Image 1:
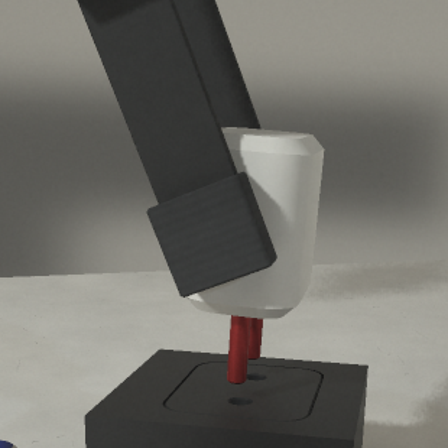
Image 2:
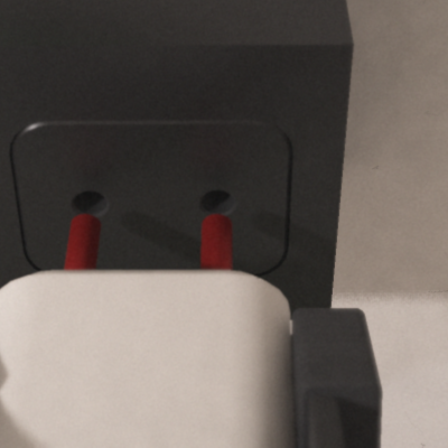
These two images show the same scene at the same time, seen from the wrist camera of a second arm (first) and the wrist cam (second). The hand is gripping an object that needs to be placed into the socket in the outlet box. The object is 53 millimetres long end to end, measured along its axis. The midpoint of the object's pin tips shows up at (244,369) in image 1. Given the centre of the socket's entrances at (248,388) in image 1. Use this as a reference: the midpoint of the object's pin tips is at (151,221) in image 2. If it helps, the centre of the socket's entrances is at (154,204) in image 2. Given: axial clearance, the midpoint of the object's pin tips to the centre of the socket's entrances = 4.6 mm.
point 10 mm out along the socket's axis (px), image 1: (249,347)
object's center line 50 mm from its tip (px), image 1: (260,145)
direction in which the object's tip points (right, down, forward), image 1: [-0.08, 0.94, 0.34]
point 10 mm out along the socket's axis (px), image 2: (151,254)
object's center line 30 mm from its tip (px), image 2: (137,404)
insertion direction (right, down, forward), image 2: [-0.02, -0.58, 0.81]
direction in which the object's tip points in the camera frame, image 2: [0.00, -0.62, 0.78]
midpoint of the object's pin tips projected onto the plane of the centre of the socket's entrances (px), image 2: (153,198)
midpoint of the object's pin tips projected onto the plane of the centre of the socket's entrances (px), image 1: (243,388)

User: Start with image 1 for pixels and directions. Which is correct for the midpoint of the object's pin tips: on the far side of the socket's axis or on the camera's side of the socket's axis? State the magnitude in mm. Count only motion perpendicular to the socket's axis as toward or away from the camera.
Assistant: far side, 0.1 mm

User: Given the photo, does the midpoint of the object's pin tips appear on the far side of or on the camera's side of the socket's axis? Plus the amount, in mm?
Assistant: far side, 0.1 mm

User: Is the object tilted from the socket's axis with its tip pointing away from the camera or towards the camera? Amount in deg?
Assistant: away, 1°

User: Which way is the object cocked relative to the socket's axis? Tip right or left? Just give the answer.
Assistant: left

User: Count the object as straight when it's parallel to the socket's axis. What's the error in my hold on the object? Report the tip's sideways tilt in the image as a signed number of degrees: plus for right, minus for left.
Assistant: -3°

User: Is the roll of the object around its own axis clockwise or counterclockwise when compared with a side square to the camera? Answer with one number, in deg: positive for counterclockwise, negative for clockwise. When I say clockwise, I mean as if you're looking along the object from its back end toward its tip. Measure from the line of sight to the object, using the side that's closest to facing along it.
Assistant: -9

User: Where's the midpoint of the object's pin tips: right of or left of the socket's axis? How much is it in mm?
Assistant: left, 1.1 mm
